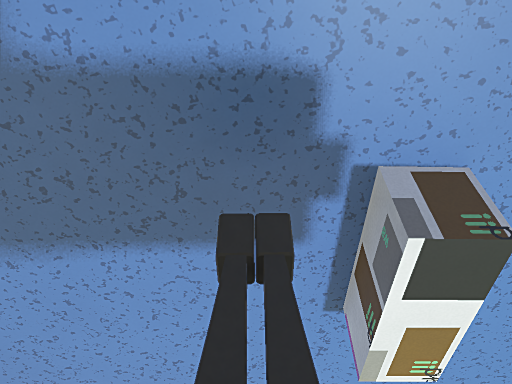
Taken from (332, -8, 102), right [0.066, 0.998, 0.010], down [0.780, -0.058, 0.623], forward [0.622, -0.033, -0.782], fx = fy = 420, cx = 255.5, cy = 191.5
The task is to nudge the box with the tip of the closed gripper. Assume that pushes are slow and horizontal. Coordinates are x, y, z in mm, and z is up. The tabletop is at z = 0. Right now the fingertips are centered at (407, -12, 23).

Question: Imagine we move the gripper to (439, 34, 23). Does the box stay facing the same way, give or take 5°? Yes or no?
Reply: No

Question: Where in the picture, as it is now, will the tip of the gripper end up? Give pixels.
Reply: (413, 294)

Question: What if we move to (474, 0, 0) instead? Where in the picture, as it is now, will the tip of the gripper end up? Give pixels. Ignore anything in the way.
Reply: (294, 308)

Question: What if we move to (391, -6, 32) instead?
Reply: (276, 200)

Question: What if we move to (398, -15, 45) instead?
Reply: (239, 272)

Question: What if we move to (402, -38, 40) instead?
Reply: (135, 268)
